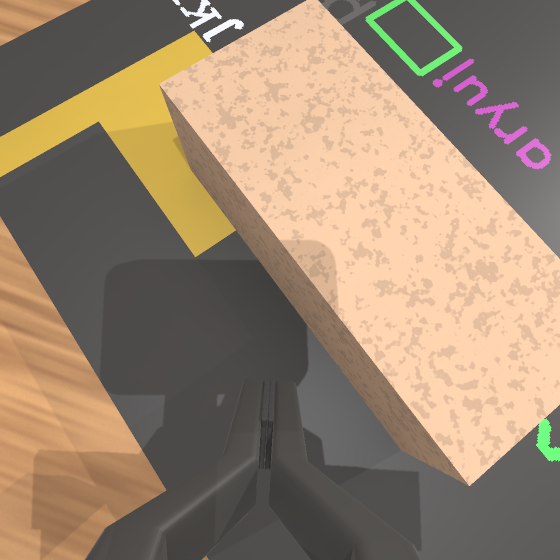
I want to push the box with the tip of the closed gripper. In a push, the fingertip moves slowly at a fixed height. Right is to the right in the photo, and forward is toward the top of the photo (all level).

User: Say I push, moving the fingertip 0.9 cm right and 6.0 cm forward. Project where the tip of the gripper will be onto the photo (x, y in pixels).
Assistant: (295, 213)

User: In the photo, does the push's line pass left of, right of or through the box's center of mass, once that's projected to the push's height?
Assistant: Left of it

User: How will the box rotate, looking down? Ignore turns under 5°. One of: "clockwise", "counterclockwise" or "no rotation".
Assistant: clockwise
